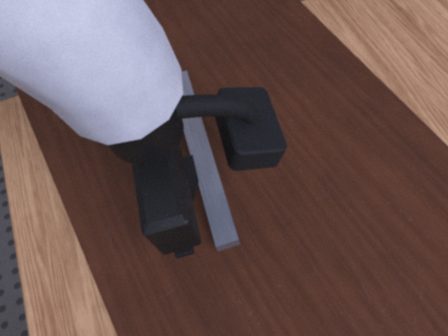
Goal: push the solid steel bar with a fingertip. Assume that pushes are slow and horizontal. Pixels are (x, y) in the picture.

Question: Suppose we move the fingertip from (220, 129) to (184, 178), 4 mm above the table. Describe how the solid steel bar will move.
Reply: It slides along with almost no turn.
